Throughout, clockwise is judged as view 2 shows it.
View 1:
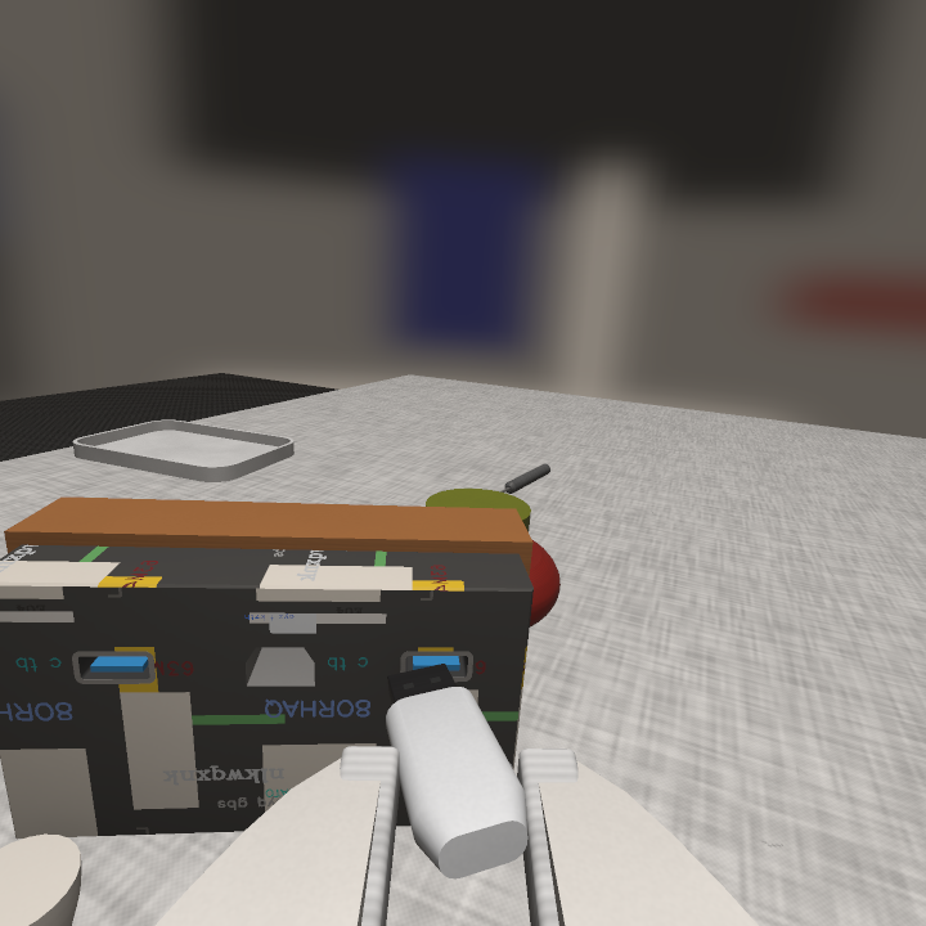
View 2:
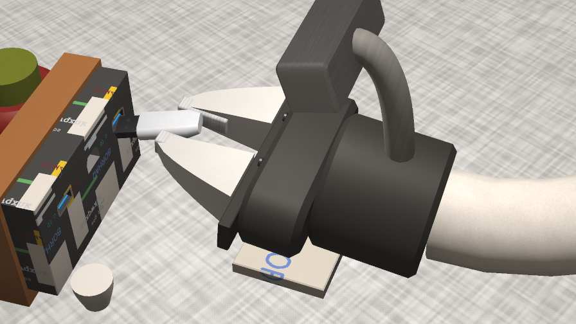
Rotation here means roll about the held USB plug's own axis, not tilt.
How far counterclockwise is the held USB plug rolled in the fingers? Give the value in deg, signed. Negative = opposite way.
6.4
